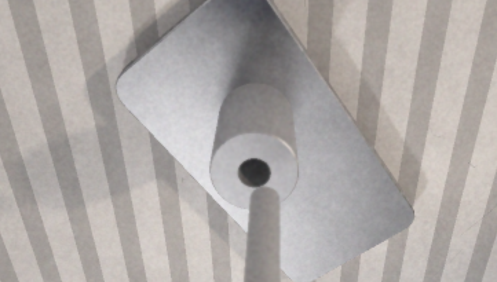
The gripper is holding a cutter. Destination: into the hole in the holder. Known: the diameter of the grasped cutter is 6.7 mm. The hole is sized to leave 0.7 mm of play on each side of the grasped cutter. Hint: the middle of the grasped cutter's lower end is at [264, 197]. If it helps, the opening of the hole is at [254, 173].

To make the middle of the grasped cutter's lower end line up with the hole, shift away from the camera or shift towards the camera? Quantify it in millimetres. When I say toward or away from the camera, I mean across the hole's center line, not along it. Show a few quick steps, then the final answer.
Leading end at [264, 197], hole at [254, 173]
Gap along the axis ≈ 10.4 mm
Pushed straight in, it lands at [264, 175]
Its miss has a component of 1.6 px away from the camera
Scale that way ≈ 3.66 px/mm
Offset = 1.6 / 3.66 = 0.4 mm
=> Towards, 0.4 mm

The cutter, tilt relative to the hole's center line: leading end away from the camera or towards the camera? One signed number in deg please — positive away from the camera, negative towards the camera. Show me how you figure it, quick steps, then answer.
If it were straight, the cutter would be seen about 32° from end-on
It's seen about 32° from end-on
Its tail end leans 32 - 32 = 0°
=> 0

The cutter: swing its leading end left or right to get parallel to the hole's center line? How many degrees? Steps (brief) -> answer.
Leading end at [264, 197]
20 mm back along its center line: [263, 253]
If it were straight, that would be at [264, 252]
The difference has a component of 1.9 px left
At about 5.17 px/mm, that's 1.9 / 5.17 = 0.4 mm
Its tail end leans asin(0.4 / 20) = 1° that way, so its leading end points right
=> Left, 1°

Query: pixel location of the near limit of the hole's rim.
[254, 158]

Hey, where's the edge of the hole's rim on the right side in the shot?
[270, 173]

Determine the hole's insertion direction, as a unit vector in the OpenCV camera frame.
[-0.02, -0.59, 0.81]

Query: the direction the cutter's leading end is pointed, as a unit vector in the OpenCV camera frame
[0.00, -0.60, 0.80]

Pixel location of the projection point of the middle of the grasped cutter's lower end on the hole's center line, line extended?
[253, 195]
